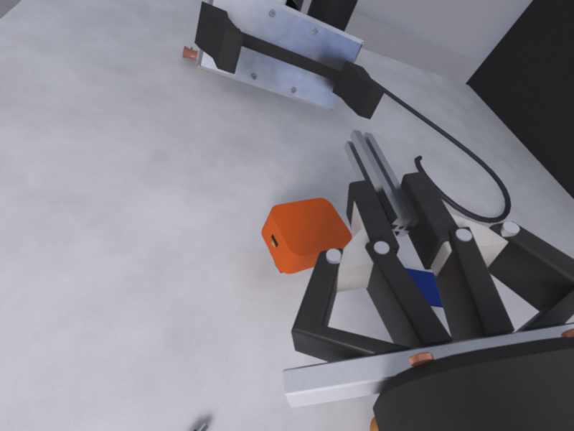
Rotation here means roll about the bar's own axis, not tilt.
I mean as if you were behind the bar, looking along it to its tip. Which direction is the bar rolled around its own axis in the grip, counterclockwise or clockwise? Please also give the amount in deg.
clockwise, 23.8 degrees
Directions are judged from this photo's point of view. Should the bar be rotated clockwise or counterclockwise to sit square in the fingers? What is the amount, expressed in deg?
counterclockwise, 23.8 degrees
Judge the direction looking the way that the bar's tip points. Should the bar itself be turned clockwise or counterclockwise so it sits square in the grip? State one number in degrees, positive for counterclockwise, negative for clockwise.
23.8
